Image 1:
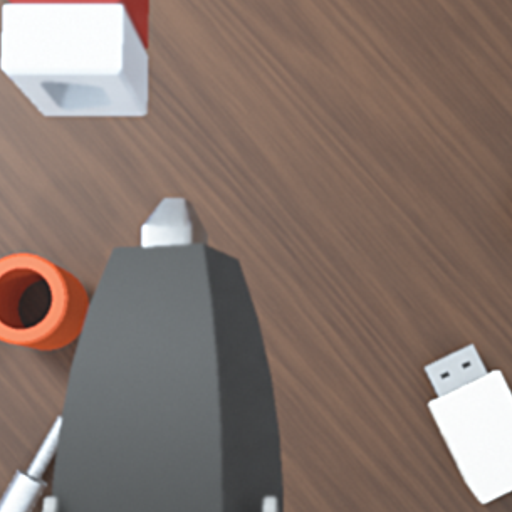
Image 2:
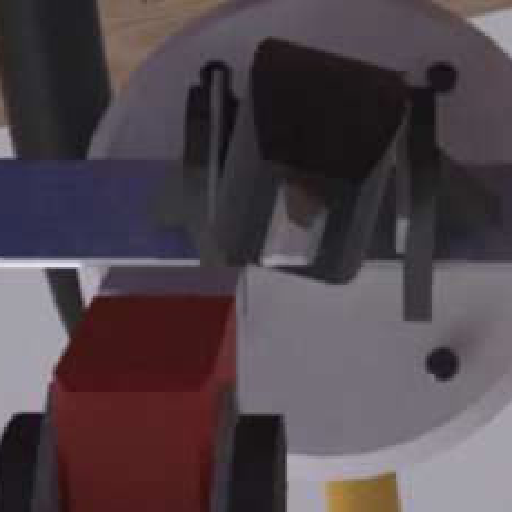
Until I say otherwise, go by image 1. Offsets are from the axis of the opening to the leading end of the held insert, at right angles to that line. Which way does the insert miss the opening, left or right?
right
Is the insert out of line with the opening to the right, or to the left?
right
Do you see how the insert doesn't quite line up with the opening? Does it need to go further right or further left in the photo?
It needs to go further left.
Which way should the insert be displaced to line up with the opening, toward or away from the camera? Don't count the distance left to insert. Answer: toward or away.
toward
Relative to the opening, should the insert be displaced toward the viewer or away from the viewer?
Toward the viewer
